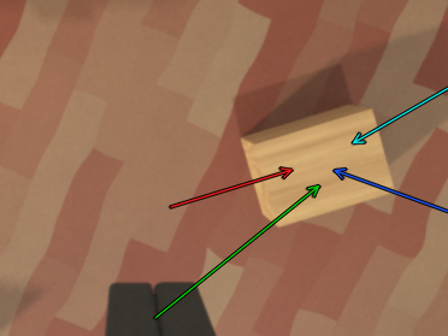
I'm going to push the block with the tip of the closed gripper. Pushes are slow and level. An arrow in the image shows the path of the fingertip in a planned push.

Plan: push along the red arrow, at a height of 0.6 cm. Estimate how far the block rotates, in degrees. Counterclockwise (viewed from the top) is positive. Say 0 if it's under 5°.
0
